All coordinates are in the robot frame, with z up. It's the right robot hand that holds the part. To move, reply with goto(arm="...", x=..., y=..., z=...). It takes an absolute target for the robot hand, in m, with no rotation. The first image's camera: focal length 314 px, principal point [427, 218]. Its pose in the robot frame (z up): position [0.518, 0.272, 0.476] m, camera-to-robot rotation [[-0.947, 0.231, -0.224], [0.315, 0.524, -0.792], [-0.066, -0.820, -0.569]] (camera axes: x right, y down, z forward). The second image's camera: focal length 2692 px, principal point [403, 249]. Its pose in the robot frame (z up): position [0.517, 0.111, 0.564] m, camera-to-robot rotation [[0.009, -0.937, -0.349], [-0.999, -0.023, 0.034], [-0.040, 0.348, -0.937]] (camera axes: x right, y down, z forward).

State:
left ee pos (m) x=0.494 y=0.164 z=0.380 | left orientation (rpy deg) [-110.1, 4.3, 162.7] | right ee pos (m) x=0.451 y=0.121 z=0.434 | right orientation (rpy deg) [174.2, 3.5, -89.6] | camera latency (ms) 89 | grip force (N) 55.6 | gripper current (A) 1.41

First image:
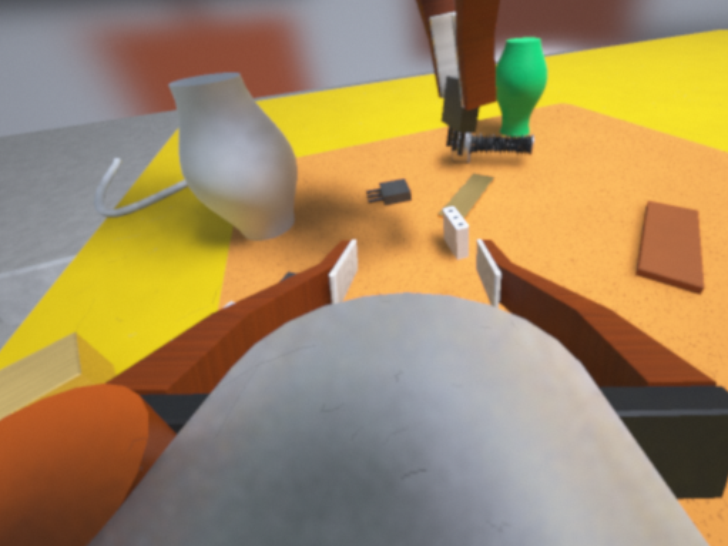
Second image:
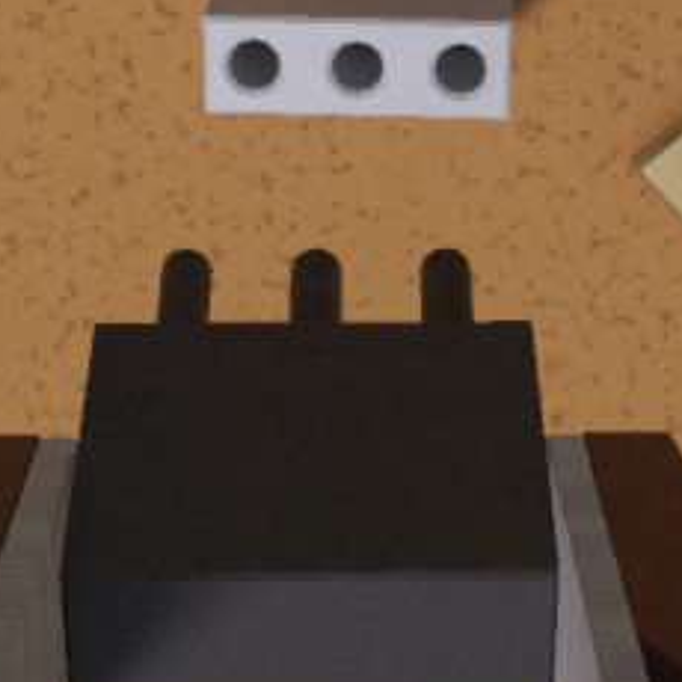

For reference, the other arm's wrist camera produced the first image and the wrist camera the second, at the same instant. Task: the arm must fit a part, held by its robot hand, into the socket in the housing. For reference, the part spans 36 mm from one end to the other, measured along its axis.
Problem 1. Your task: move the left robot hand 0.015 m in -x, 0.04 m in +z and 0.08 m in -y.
goto(arm="left", x=0.479, y=0.084, z=0.420)
